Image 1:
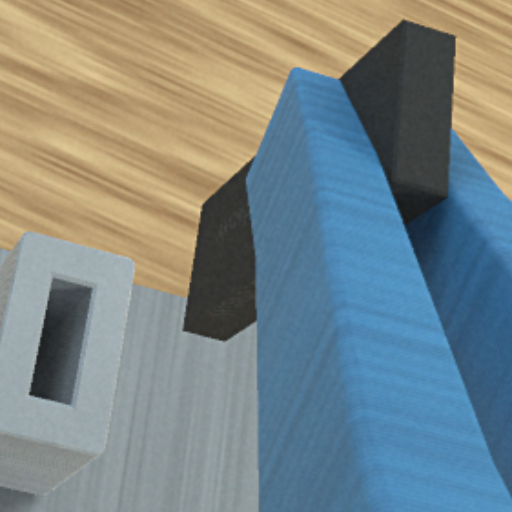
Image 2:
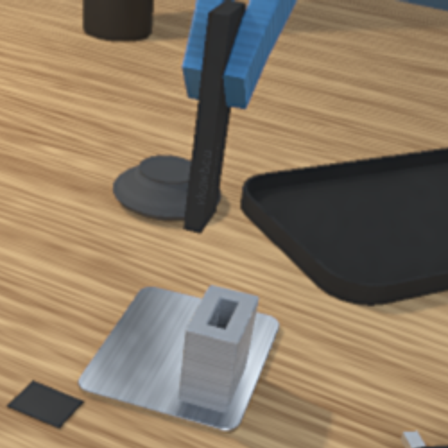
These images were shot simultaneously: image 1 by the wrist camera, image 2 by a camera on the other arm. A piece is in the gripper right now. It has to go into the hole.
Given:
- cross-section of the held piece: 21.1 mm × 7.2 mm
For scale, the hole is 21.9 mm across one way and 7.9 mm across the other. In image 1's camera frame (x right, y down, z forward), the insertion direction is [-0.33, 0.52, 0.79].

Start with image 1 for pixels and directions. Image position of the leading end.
(212, 272)
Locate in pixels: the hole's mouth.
(62, 338)
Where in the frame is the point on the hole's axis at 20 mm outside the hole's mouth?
(93, 306)
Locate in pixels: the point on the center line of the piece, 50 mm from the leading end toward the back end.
(341, 171)
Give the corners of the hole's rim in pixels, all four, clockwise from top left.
(53, 276), (93, 286), (72, 404), (29, 394)
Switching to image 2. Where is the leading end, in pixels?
(199, 221)
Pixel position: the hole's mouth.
(223, 312)
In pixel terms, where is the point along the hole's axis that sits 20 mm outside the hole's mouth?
(229, 270)
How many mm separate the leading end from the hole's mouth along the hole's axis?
40.0 mm
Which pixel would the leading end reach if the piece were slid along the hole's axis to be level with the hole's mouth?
(190, 308)
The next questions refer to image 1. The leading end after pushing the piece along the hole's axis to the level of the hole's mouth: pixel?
(136, 340)
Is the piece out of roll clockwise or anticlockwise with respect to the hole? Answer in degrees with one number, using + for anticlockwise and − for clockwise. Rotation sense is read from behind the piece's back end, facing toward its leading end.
0
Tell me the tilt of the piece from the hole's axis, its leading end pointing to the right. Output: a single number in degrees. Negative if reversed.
1
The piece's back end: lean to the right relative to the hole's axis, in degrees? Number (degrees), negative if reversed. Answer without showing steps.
-1
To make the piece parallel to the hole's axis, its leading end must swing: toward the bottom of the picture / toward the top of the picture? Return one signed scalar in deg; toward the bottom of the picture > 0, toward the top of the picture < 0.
3
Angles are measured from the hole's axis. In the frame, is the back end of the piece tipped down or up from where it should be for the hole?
down
